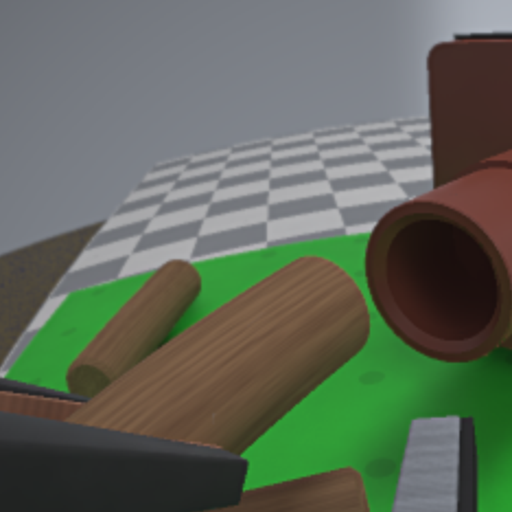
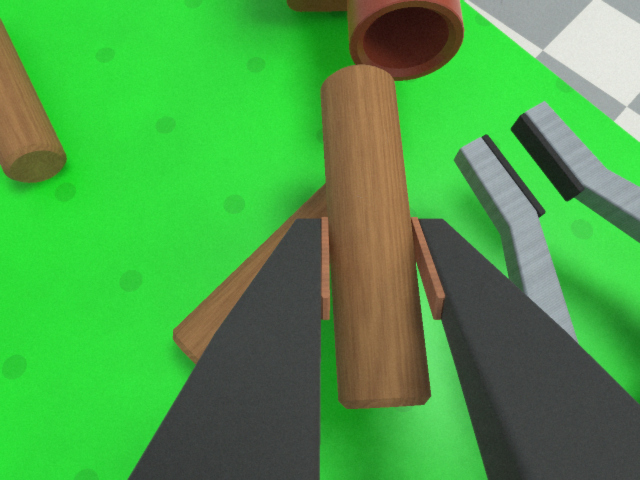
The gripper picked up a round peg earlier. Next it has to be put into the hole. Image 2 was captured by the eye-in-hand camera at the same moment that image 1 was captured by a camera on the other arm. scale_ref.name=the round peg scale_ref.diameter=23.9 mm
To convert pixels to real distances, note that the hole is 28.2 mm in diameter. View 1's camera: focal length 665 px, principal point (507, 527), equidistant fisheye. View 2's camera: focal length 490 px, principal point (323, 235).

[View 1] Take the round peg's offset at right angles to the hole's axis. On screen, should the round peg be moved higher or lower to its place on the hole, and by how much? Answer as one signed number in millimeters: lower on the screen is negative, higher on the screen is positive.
-8.5 mm
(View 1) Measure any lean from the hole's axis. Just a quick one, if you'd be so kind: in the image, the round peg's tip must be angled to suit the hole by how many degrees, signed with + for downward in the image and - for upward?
+2.4°
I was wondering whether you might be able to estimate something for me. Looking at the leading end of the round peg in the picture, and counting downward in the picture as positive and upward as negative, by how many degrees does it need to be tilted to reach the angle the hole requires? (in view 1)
+2.4°
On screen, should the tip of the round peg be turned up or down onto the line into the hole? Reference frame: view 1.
down
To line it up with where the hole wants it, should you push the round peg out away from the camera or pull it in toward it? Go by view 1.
Pull in
